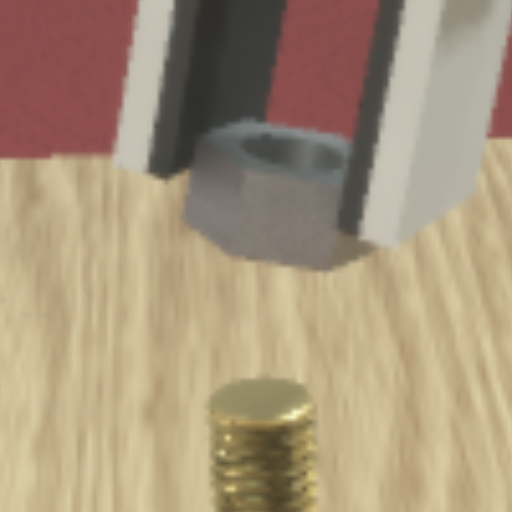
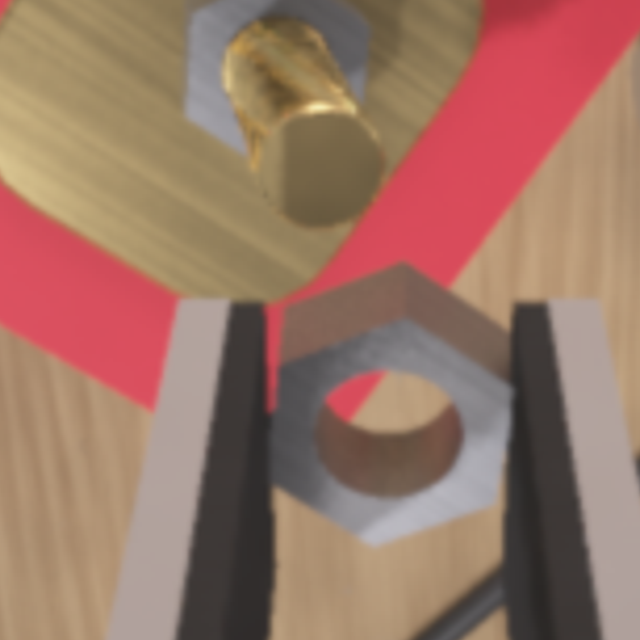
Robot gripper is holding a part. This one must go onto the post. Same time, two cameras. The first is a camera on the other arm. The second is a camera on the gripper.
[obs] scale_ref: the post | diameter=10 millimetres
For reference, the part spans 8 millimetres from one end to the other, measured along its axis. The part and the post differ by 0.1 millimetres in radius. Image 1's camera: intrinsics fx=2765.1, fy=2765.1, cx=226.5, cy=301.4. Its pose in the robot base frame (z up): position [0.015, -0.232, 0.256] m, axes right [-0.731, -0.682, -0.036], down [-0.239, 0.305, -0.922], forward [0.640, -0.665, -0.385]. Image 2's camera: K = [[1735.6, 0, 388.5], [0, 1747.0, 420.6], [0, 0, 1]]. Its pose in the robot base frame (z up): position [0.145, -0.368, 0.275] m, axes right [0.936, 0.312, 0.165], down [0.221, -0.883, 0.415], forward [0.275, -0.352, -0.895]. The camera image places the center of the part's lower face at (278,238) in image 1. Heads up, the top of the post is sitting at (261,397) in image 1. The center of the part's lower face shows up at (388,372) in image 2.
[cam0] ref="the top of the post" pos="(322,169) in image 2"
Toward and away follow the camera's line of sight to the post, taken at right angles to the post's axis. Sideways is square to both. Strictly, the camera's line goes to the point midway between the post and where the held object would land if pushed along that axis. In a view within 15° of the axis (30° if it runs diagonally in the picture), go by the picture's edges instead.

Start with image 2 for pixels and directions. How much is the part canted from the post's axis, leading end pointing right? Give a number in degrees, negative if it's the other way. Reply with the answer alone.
11
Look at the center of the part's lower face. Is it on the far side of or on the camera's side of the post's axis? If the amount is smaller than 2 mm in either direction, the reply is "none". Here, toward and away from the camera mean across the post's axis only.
far side
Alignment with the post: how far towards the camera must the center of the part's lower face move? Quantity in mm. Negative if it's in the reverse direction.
12.3
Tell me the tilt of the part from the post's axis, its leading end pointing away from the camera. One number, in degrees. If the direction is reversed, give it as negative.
-3
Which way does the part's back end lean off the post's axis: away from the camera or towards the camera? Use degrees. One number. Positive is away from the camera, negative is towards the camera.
3
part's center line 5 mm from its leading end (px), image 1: (287,187)
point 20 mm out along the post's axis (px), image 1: (254,191)
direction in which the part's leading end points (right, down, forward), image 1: [-0.17, 0.93, 0.34]
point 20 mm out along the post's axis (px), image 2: (363,259)
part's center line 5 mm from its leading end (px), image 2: (388,409)
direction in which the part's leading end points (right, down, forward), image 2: [0.00, -0.53, 0.85]
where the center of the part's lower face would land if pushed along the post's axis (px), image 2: (366,318)
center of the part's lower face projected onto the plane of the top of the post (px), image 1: (281,343)
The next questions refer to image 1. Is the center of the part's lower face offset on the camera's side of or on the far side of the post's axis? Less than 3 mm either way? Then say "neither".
far side
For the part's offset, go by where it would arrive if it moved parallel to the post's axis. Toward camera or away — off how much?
12.3 mm away from the camera.
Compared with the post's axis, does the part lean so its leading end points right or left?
left
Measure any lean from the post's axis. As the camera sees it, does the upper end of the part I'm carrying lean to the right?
Yes
